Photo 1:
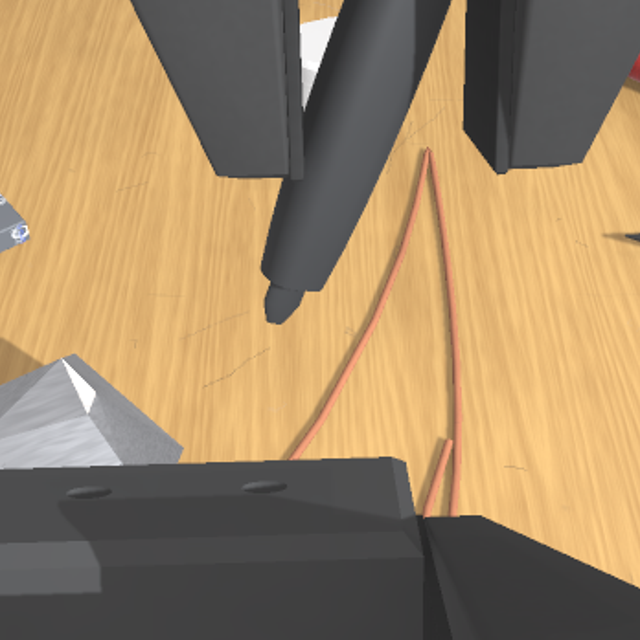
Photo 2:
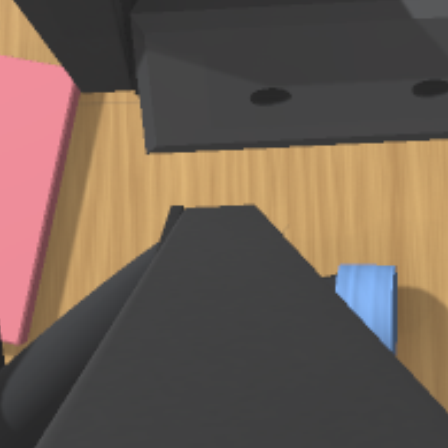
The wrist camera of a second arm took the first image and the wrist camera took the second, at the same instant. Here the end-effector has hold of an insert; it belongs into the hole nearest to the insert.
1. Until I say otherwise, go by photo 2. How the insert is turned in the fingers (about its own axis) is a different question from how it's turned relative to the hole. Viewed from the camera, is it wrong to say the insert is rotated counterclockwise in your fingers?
No
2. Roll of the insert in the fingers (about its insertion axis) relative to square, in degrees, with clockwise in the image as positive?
-25.4°
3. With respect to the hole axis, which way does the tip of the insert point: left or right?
Right
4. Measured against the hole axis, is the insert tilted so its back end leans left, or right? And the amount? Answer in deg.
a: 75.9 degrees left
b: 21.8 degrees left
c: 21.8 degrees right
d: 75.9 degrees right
b
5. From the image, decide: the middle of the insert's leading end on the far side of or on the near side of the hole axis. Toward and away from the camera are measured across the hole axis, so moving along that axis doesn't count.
Far side
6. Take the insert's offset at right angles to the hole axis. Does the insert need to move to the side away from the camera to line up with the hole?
No
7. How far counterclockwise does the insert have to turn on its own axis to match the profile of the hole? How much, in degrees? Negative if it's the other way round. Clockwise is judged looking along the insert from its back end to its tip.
-26.0
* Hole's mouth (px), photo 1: (264, 487)
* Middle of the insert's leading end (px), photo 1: (274, 322)
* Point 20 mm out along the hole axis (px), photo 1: (251, 280)
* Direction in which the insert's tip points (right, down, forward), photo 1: [-0.34, 0.85, 0.40]
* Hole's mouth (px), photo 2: (270, 97)
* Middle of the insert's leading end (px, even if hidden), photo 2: (244, 211)
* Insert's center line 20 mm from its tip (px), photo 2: (117, 330)
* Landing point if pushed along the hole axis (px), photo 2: (259, 140)
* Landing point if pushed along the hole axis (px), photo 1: (281, 460)
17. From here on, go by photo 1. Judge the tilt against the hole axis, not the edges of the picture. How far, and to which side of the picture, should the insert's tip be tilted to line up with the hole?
21.6° to the right
